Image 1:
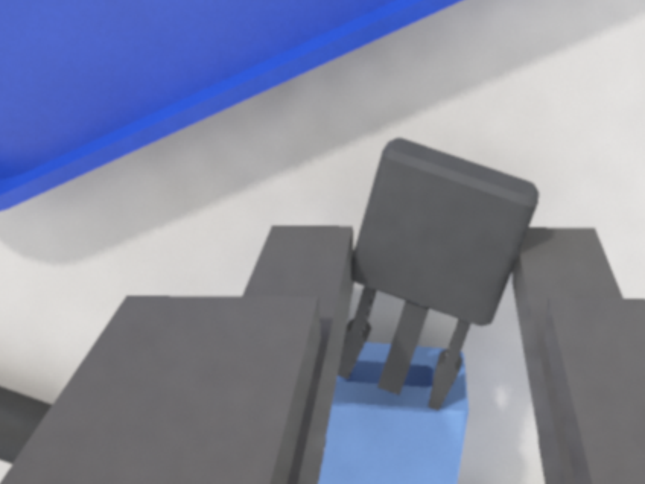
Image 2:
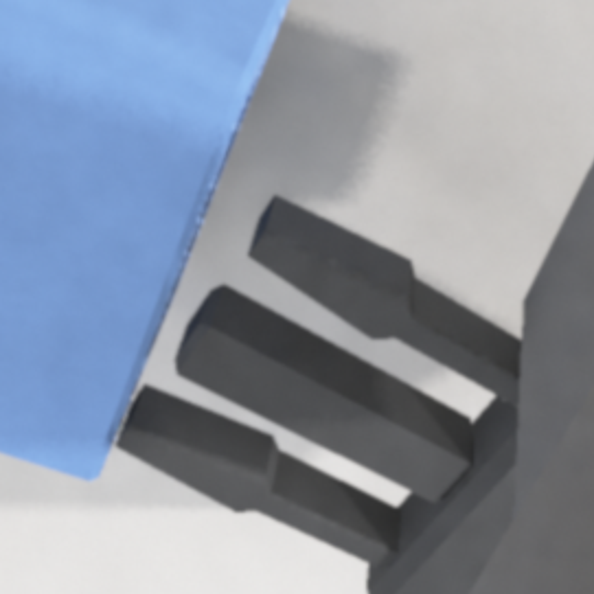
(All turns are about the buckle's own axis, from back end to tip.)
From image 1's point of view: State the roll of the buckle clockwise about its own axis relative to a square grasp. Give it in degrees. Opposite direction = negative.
10
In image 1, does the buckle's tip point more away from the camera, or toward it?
away
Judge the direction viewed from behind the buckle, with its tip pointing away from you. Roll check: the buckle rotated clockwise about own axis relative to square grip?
yes
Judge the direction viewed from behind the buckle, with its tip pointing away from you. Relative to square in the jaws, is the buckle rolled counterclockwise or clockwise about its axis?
clockwise
